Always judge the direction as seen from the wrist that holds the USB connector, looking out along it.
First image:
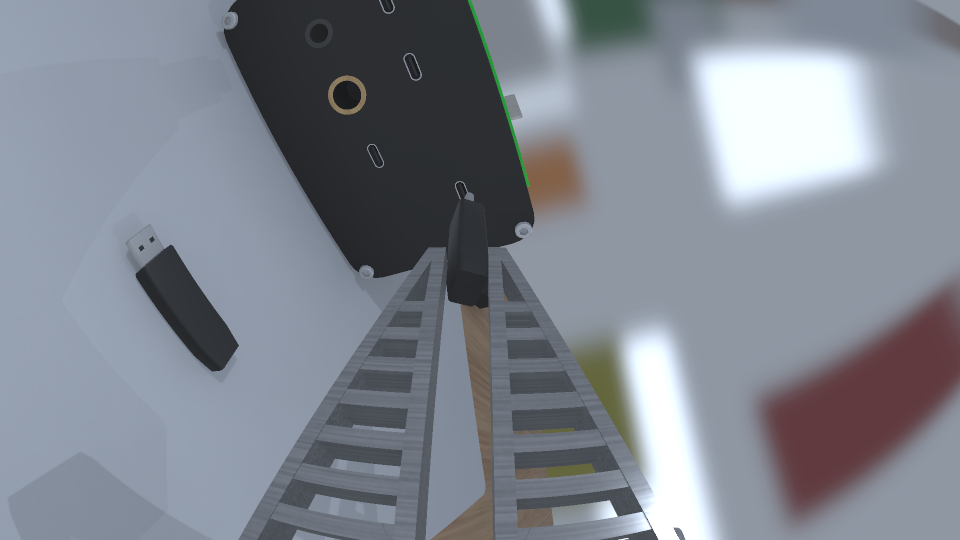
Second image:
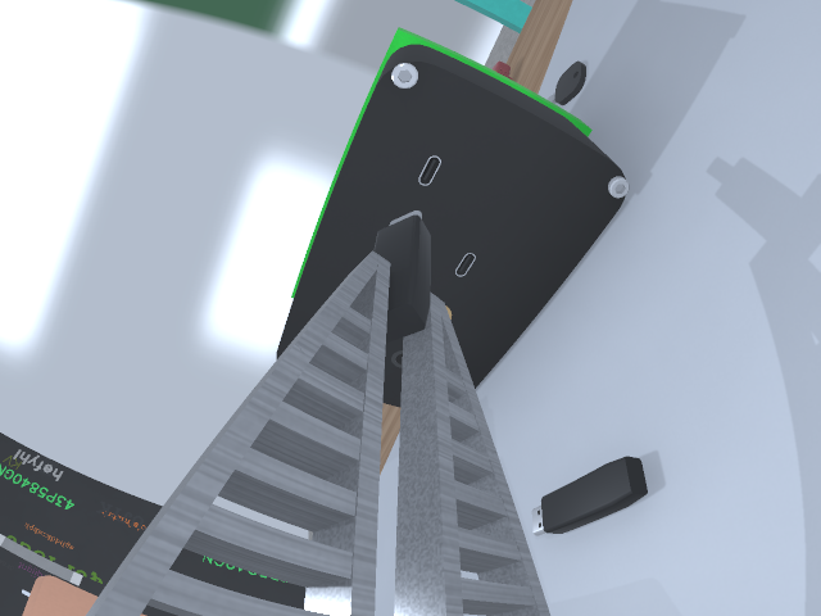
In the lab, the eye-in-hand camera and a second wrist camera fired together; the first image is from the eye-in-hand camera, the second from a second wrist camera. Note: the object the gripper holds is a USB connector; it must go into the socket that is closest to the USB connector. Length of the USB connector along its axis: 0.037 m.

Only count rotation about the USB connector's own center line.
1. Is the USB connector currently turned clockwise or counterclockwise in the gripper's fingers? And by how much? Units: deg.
clockwise, 20°

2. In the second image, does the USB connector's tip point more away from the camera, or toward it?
away
